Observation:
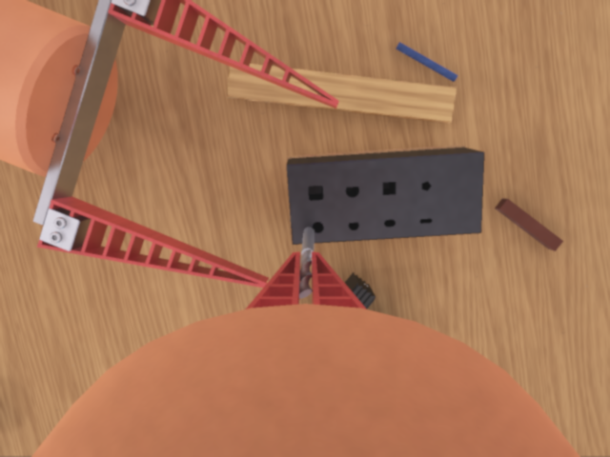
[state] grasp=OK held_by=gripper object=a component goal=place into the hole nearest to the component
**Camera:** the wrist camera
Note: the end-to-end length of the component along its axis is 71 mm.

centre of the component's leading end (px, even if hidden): [308, 231]
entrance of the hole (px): [317, 227]
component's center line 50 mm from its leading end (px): [306, 270]
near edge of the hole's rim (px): [317, 222]
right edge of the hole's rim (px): [323, 227]
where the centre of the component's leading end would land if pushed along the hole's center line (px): [308, 231]
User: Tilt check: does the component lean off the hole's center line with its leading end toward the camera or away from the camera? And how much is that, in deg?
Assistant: toward, 3 degrees
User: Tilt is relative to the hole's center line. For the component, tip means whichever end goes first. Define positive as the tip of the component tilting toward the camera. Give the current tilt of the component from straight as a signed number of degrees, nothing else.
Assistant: 3
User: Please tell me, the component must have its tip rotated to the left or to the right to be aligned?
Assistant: To the left.
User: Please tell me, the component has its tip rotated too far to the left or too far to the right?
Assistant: Too far to the right.
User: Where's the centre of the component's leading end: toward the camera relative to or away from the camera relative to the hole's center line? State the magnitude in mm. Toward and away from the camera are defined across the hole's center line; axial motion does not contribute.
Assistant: away, 1.8 mm
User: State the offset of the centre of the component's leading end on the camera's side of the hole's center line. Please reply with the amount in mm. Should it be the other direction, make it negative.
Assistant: -1.8
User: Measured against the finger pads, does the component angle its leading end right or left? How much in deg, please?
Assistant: right, 1 degree
